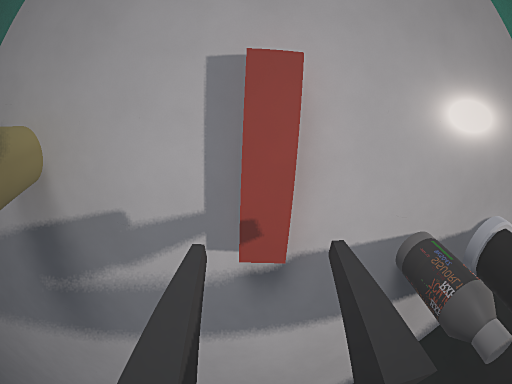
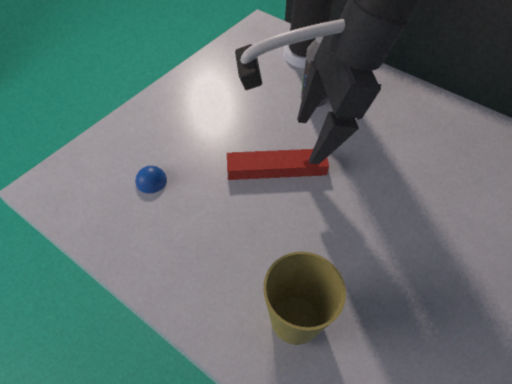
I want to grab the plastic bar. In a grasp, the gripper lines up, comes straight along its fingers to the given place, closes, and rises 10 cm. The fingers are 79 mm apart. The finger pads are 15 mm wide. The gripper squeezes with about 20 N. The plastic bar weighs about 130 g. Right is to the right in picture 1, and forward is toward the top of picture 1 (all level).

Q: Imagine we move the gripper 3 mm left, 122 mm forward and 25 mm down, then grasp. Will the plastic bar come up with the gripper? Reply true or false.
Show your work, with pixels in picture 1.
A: Open fingertips: (198, 50) and (326, 51)
Their height above the table: 38 mm
Way in: clear.
Between the pads: nothing. They close 13 mm short of it.
Answer: false
